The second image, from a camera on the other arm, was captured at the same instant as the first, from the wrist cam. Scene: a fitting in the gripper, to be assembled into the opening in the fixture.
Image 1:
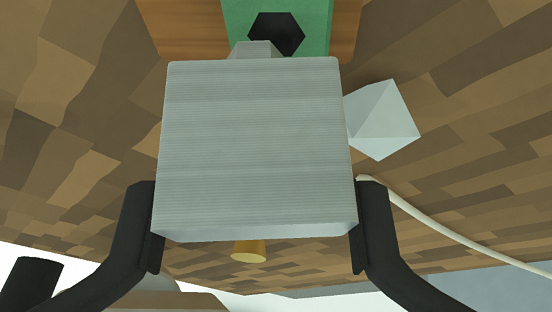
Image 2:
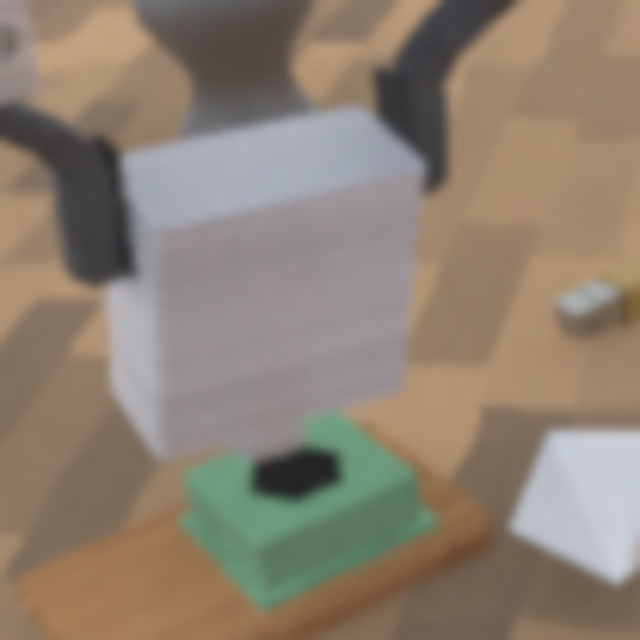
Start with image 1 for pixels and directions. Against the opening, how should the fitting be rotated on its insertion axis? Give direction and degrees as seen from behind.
Anticlockwise 3°

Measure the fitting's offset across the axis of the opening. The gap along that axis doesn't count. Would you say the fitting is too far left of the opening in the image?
Yes

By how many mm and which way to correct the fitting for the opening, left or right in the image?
5.1 mm right

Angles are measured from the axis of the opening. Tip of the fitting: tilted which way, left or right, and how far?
8° to the left

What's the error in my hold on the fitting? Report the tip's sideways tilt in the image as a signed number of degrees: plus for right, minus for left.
-8°

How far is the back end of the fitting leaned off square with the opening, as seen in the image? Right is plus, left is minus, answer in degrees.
8°

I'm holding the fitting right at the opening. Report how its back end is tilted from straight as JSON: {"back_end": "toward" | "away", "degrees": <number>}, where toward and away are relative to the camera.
{"back_end": "away", "degrees": 10}

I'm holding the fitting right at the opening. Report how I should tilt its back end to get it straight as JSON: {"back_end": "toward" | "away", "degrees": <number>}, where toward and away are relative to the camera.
{"back_end": "toward", "degrees": 10}
